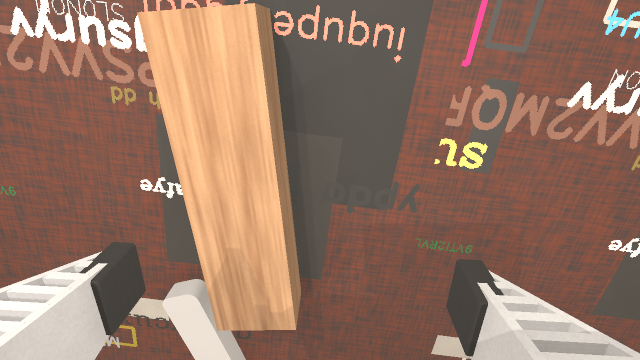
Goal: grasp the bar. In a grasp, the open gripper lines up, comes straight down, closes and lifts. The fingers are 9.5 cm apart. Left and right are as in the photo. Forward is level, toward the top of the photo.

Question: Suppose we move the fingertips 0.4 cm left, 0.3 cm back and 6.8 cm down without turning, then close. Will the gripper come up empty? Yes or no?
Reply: Yes

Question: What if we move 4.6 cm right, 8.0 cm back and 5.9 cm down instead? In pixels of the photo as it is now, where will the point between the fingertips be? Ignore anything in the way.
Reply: (393, 323)

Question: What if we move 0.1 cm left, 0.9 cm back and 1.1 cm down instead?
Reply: (295, 275)

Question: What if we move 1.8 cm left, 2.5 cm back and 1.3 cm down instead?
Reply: (251, 306)
